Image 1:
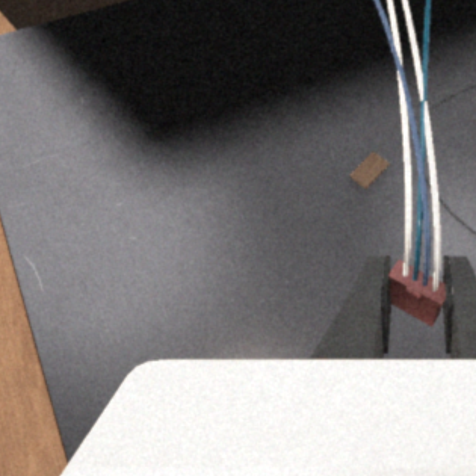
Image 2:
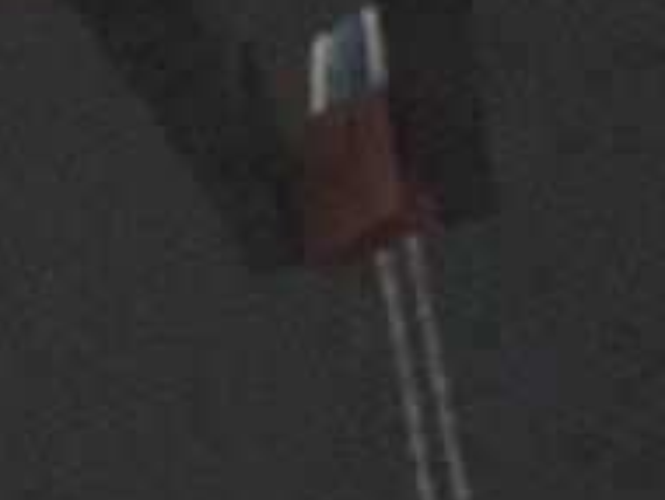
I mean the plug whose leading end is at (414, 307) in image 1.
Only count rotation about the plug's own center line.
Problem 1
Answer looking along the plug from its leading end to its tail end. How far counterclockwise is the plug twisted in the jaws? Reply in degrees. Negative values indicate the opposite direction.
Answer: 29

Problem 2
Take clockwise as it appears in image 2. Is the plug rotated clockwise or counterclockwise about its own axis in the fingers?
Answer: Counterclockwise

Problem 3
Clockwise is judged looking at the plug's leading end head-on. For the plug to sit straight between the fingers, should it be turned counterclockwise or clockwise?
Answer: Clockwise

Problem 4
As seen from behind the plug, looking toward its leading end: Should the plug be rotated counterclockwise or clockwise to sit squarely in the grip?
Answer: Counterclockwise
